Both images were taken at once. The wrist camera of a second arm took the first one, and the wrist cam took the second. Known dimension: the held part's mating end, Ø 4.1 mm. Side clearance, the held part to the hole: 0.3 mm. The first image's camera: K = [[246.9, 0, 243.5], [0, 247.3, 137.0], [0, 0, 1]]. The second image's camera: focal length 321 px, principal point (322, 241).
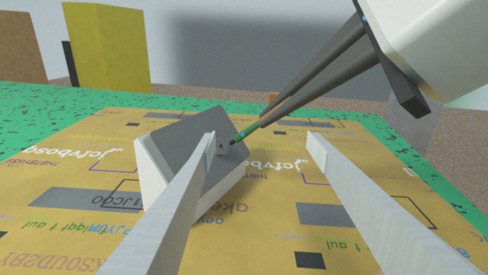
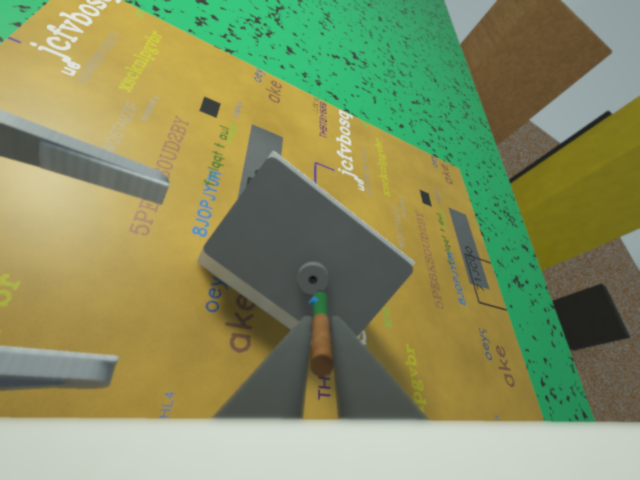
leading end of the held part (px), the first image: (230, 143)
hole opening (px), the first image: (221, 146)
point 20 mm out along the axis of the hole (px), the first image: (236, 137)
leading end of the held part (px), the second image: (320, 293)
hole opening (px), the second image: (312, 279)
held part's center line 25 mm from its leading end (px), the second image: (320, 309)
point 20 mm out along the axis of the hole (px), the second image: (311, 292)
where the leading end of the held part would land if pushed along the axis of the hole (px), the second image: (320, 290)
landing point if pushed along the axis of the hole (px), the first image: (226, 145)
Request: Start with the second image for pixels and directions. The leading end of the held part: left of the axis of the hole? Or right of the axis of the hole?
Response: right
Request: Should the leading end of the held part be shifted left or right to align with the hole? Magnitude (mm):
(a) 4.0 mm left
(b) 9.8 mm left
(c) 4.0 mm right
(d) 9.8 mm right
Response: a
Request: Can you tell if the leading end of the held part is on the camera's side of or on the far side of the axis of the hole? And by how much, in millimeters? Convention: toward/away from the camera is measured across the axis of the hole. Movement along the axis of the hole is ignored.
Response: 5.3 mm to the far side
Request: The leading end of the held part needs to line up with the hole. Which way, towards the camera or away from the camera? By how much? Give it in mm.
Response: 5.3 mm towards
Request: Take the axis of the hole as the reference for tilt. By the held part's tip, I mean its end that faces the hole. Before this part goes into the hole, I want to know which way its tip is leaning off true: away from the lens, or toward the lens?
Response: Away from the lens
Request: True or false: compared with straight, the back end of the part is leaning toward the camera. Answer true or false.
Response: true
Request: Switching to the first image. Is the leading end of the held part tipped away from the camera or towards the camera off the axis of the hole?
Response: away
